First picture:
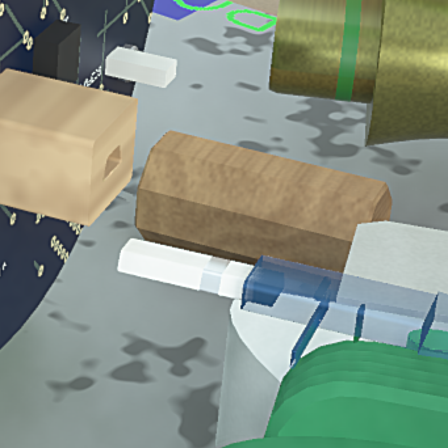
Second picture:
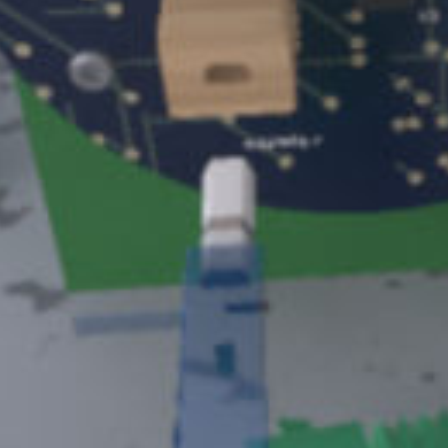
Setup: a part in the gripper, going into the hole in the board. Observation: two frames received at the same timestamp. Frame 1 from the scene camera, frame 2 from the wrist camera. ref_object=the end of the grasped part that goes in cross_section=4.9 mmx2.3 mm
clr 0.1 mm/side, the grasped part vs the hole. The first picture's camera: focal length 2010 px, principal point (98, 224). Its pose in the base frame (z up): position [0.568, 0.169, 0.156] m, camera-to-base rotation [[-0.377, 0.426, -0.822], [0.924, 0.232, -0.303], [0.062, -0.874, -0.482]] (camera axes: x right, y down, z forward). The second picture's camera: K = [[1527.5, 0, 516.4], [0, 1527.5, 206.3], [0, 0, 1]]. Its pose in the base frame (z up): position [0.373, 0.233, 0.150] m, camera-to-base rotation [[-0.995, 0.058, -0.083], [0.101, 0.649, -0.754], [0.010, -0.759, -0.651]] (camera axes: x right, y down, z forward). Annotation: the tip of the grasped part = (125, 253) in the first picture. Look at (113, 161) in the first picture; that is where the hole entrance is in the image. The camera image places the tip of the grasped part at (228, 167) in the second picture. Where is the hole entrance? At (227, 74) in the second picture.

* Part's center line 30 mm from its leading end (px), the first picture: (397, 315)
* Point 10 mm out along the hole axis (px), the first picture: (201, 182)
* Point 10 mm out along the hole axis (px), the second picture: (223, 134)
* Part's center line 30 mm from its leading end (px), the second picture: (223, 374)
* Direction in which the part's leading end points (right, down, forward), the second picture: [-0.13, -0.64, 0.76]
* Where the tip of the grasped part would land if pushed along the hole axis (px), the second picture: (229, 152)
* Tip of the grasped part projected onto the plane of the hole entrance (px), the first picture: (103, 247)

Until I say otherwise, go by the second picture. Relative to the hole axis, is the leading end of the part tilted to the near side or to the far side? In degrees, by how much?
Far side, 1 degree

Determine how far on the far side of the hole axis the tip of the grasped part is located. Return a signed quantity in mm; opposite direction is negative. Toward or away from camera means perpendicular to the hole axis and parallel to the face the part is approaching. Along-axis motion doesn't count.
+10.1

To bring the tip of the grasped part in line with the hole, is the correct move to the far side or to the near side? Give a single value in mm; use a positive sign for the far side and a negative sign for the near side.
-10.1

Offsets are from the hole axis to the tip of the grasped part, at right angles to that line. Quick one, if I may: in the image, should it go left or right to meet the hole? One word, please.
left

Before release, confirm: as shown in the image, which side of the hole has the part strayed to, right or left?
Right
